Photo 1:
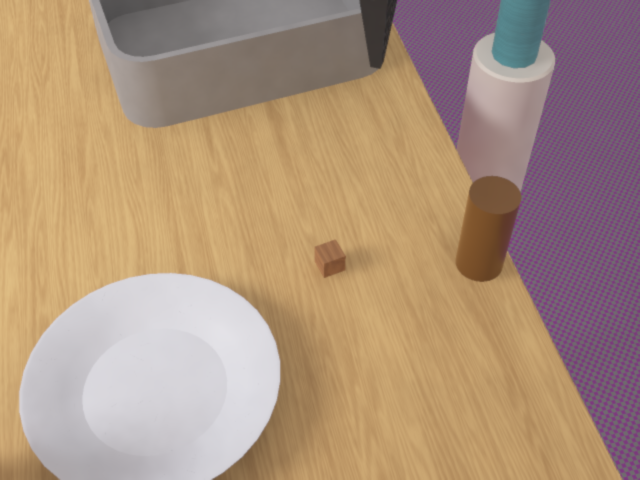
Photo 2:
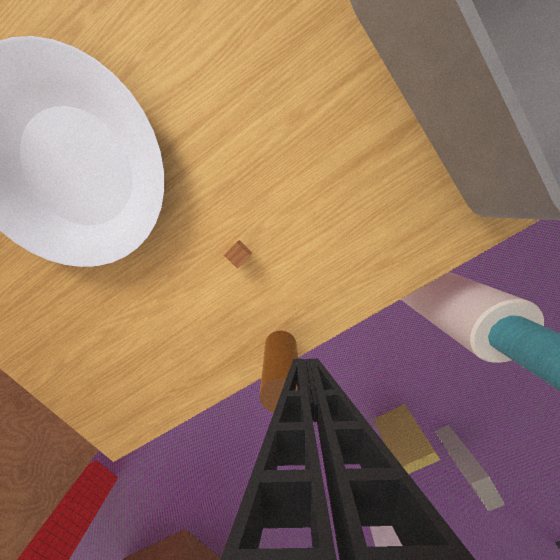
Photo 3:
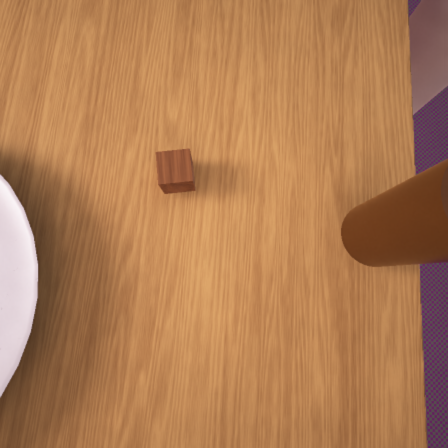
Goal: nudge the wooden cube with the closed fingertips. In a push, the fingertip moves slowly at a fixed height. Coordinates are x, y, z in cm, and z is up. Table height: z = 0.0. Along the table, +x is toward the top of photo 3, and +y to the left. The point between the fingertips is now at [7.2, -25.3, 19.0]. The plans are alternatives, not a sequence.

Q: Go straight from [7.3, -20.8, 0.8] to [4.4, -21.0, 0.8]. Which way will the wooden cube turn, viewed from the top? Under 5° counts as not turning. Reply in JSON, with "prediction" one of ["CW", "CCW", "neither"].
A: {"prediction": "CW"}

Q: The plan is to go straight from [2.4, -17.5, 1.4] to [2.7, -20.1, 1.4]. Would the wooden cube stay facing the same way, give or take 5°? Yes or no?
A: No

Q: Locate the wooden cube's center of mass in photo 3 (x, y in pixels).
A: [176, 172]

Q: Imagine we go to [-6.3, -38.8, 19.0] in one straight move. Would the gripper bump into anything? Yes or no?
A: No

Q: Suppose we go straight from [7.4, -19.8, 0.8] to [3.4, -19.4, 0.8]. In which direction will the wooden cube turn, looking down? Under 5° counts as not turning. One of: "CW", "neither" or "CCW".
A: CCW

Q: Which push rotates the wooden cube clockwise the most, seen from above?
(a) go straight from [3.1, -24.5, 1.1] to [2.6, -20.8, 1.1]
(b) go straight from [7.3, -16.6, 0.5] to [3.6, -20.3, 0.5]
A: (a)

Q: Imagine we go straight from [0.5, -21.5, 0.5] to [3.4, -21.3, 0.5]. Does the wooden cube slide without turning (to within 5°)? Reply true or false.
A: false

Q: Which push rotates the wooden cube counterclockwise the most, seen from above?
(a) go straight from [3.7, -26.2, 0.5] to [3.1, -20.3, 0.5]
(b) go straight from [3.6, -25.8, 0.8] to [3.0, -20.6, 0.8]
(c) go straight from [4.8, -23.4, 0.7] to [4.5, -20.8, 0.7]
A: (c)

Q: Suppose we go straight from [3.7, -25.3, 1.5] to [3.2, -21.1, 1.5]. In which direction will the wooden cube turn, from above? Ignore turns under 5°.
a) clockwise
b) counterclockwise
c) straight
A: a

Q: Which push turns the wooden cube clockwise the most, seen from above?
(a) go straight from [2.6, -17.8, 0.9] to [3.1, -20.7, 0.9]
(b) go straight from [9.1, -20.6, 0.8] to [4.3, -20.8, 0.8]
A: (b)

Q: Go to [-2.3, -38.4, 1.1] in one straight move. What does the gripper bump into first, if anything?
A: The cylinder
